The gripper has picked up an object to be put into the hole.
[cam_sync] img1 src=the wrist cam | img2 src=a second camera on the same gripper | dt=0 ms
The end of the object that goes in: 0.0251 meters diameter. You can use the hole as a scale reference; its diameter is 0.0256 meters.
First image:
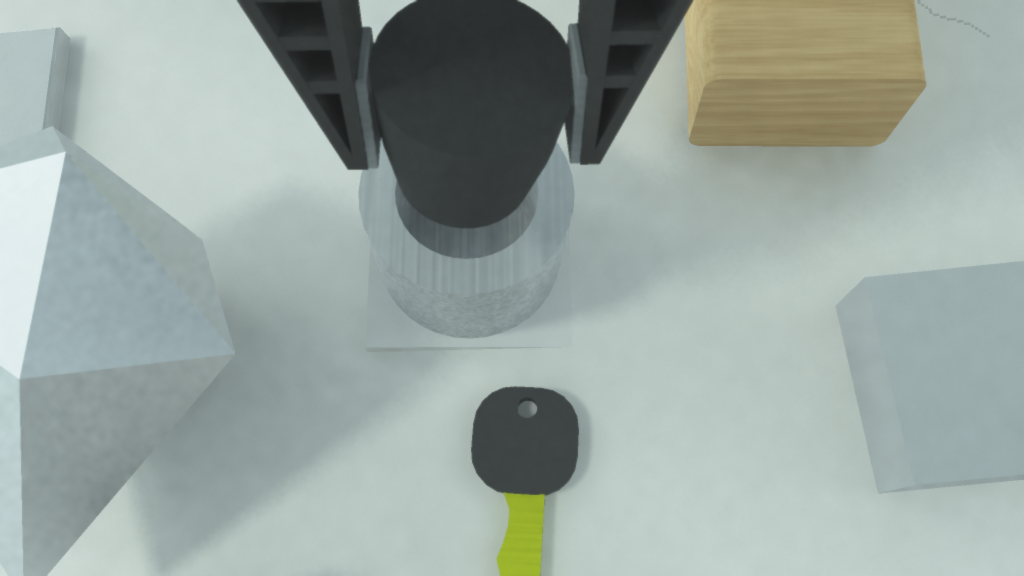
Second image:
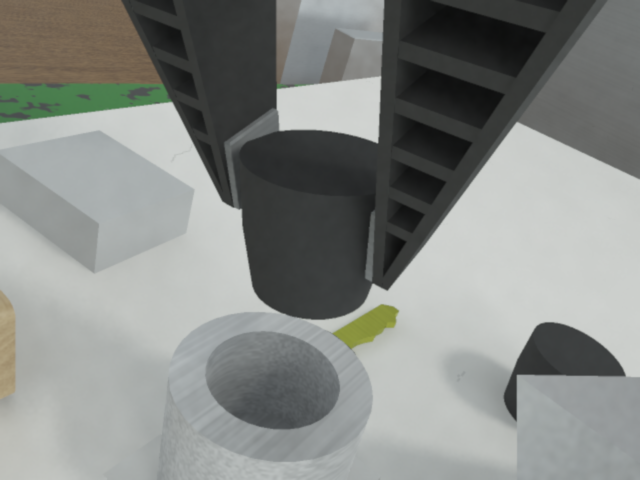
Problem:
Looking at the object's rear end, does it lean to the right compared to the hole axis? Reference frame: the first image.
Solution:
Yes
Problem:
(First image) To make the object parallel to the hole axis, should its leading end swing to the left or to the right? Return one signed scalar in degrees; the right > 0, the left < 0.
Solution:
5
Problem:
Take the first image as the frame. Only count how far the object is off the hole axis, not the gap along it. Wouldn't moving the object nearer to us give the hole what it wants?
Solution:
No
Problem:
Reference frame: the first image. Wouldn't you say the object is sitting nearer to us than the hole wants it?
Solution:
Yes
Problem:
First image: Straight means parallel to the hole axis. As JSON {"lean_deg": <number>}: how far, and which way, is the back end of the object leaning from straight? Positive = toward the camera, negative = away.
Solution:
{"lean_deg": -5}
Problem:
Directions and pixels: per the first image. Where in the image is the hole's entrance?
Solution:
(466, 191)
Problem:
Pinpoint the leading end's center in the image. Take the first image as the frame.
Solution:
(464, 168)
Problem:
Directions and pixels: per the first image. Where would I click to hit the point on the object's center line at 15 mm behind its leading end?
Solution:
(470, 110)
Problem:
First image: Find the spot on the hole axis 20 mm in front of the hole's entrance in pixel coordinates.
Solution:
(464, 136)
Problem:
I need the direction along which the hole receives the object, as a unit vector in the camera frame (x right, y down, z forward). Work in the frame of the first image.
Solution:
[-0.03, 0.32, 0.95]
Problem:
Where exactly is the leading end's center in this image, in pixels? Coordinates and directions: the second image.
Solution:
(310, 282)
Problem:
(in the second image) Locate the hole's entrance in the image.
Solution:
(273, 375)
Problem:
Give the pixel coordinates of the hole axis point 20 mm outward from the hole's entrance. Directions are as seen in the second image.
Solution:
(294, 289)
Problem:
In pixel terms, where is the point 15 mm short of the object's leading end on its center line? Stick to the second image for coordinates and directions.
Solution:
(318, 208)
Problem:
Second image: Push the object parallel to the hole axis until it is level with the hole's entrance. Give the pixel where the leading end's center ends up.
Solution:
(290, 362)
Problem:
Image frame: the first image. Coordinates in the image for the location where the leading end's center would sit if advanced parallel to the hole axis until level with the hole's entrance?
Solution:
(467, 218)
